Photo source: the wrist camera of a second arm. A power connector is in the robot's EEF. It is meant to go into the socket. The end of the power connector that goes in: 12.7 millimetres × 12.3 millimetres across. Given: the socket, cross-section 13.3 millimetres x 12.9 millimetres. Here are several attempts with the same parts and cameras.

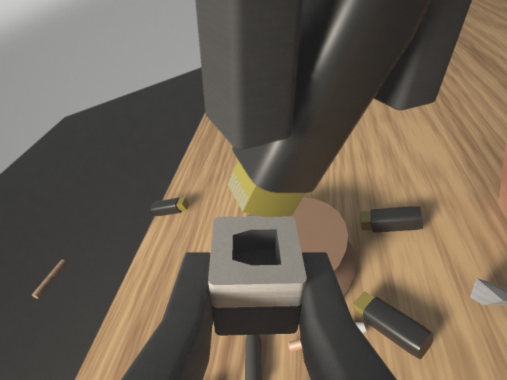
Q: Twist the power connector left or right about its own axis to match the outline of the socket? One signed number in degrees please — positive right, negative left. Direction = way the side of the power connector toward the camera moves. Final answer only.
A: -24
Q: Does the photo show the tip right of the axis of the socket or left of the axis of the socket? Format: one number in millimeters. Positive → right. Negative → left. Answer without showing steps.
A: 0.2
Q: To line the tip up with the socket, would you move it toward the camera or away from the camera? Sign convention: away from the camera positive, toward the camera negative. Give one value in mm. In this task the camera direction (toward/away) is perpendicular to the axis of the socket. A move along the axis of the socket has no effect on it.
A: 3.2
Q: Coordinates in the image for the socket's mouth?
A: (255, 246)
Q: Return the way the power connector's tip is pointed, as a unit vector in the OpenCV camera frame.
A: [-0.37, 0.74, 0.56]
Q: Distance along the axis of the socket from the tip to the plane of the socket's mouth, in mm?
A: 19.7 mm

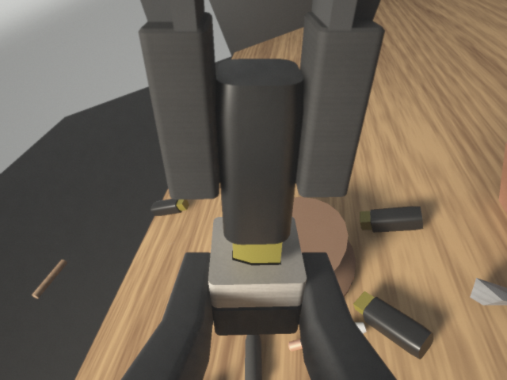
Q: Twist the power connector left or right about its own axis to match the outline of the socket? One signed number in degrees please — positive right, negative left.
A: 0
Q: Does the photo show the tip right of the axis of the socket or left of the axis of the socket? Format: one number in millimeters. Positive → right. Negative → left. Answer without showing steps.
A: 0.0
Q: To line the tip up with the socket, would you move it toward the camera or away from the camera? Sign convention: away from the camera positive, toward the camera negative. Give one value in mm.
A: 0.0
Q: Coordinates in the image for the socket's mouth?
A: (255, 246)
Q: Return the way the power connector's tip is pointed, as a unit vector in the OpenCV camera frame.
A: [0.00, 0.79, 0.62]
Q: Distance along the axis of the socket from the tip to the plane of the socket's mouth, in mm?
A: 0.4 mm

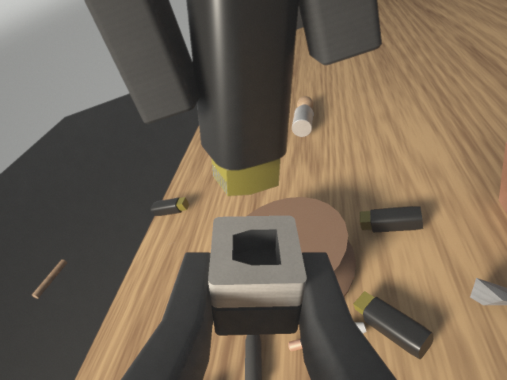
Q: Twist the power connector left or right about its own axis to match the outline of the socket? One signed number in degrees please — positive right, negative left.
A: -26
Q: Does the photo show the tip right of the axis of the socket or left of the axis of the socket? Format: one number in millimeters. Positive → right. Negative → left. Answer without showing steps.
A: -3.2
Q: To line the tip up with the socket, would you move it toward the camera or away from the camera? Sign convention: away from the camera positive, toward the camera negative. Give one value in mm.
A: -2.8
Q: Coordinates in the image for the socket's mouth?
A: (255, 246)
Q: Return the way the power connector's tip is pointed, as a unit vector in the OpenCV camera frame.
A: [0.00, 0.79, 0.62]
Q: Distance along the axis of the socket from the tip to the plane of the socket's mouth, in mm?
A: 20.7 mm

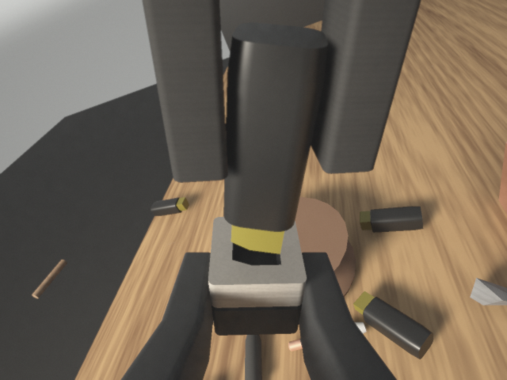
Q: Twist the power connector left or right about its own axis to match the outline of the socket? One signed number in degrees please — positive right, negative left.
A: 8
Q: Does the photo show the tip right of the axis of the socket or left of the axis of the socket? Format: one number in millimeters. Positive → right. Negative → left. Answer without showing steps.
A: 0.3
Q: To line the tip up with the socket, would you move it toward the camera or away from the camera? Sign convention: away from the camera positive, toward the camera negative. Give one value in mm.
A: 2.0
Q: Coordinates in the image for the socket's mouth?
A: (255, 246)
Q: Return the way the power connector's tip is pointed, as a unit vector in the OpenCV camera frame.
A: [-0.07, 0.79, 0.61]
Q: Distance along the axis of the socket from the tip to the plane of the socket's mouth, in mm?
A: 7.2 mm
